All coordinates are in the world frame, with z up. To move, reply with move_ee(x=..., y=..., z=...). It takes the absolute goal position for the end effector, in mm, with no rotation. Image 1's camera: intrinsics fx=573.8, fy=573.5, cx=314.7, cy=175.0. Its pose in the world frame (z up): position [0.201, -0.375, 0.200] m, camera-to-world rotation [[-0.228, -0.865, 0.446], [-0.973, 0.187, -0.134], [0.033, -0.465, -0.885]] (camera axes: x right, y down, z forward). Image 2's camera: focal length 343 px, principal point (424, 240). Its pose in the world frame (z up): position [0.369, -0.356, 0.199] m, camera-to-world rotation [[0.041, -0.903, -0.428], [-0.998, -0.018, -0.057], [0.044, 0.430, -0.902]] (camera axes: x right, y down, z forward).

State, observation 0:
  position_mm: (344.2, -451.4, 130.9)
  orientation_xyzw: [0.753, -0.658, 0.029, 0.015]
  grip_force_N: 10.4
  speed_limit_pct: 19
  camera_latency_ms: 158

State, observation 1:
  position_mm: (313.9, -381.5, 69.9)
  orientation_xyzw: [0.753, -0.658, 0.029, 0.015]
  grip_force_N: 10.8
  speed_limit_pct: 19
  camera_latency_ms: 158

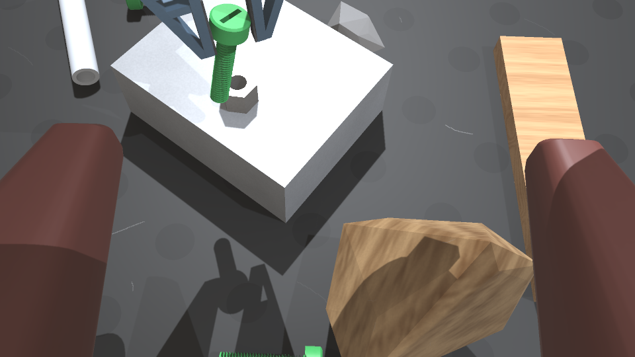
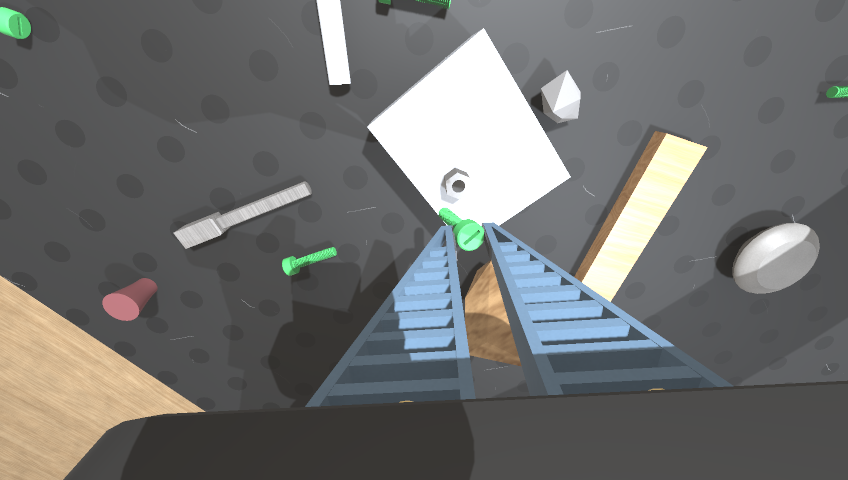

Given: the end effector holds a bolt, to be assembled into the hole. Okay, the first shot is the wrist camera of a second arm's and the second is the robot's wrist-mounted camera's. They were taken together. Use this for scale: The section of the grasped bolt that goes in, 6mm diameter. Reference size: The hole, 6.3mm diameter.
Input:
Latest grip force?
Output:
10.8 N

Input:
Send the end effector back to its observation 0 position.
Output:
move_ee(x=344.2, y=-451.4, z=130.9)

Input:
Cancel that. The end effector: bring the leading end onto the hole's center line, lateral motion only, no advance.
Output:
move_ee(x=324.6, y=-388.6, z=69.9)
